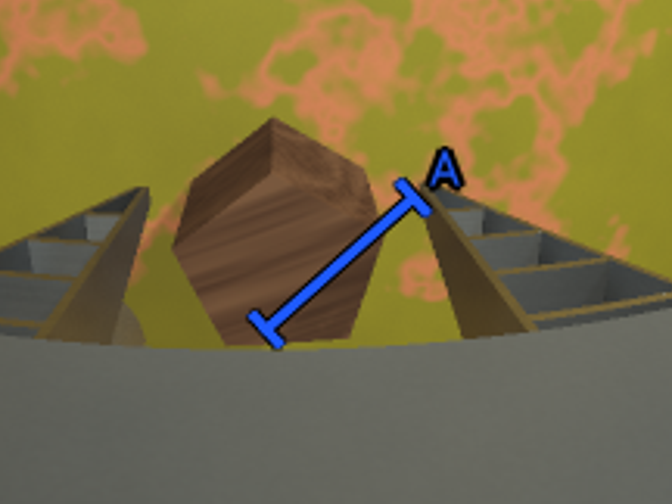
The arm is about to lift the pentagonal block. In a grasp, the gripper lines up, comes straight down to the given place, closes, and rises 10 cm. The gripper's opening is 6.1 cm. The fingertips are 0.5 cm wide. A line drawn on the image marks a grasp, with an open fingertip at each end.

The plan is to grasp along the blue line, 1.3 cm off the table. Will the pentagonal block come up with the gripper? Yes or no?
No
